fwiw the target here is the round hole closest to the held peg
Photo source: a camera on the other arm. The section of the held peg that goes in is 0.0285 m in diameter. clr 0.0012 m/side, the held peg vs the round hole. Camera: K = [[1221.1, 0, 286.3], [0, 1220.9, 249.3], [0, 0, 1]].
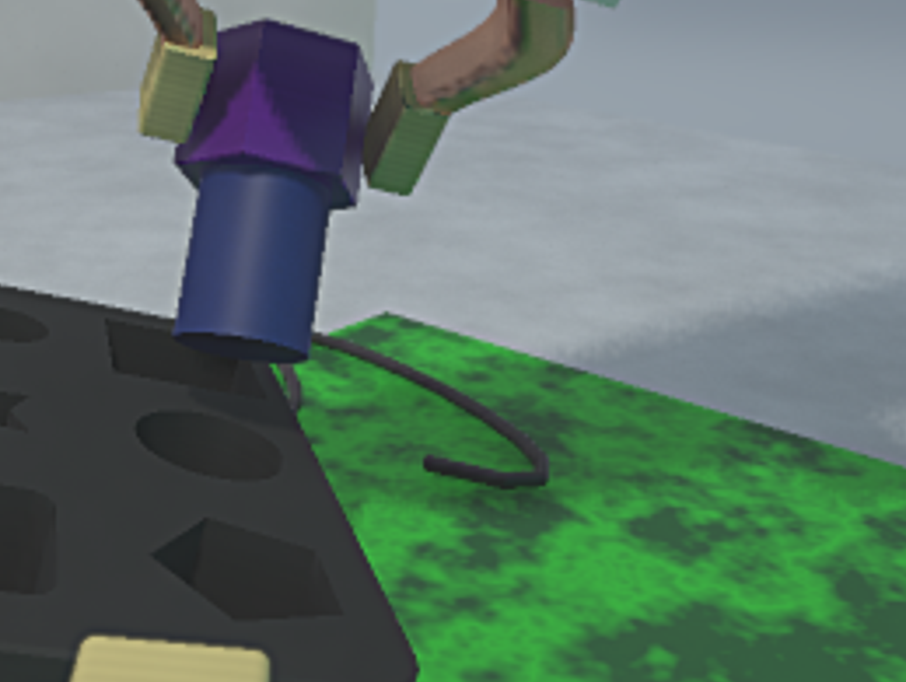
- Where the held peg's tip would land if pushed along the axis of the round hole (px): (219, 423)
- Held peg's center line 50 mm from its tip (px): (276, 122)
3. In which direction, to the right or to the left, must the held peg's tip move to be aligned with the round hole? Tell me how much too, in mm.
Left, 1 mm
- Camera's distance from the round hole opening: 24.7 cm
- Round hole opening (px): (210, 444)
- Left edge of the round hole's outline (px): (136, 423)
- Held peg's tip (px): (240, 348)
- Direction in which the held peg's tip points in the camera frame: [-0.15, 0.96, -0.25]
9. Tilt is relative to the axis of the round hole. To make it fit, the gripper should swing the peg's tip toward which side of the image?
Left
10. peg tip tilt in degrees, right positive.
6
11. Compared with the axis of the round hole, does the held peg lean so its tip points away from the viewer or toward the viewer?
Toward
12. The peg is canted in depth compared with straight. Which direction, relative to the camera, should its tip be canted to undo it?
Away from the camera
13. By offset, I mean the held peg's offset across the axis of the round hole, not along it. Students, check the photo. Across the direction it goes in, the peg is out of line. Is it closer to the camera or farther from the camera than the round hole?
Farther
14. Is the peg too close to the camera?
No.
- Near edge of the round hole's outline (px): (201, 474)
